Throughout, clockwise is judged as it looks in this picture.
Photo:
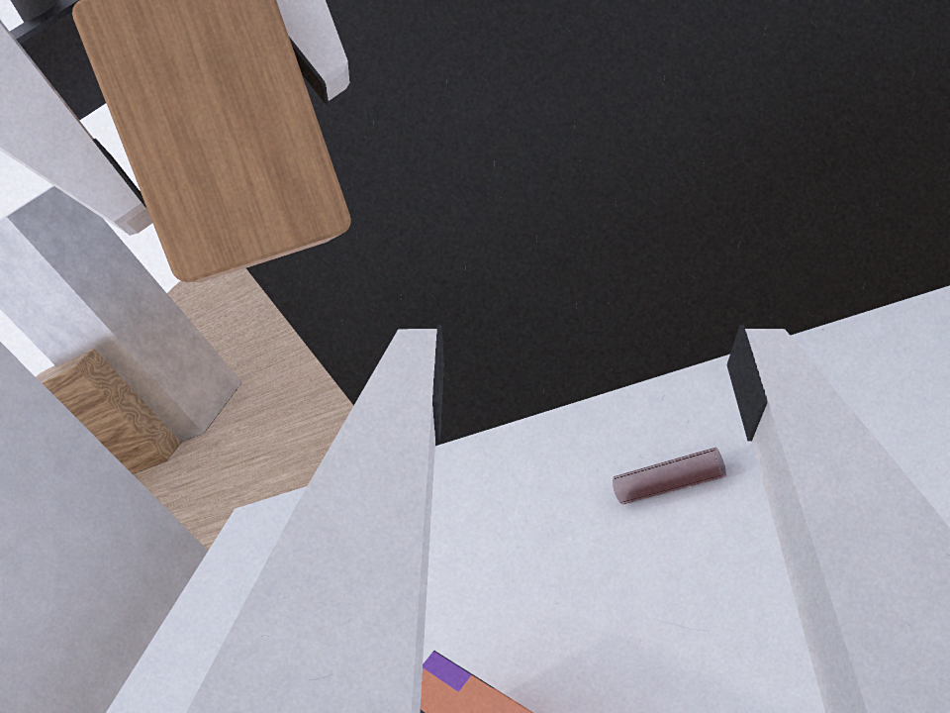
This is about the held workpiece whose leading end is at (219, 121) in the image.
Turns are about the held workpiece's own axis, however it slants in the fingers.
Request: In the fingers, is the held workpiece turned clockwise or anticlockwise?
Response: clockwise
